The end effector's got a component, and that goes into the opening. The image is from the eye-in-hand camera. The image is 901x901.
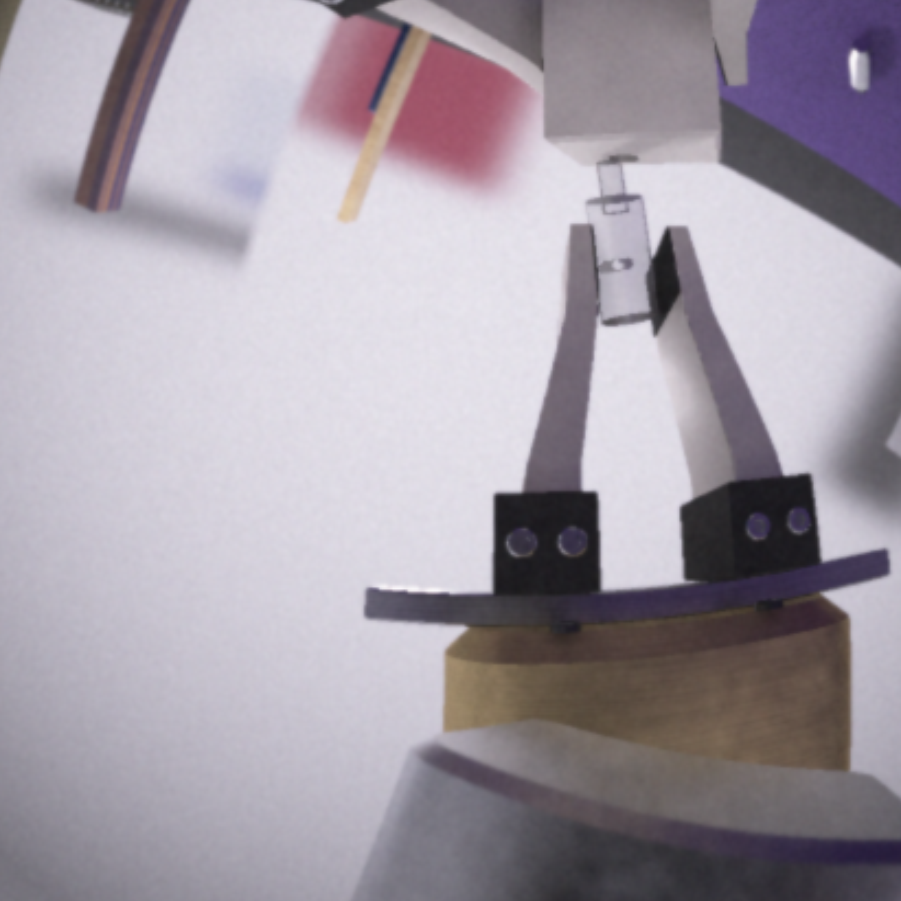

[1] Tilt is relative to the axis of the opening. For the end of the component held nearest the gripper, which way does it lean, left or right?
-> right

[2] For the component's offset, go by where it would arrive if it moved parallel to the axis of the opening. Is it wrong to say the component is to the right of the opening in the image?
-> Yes
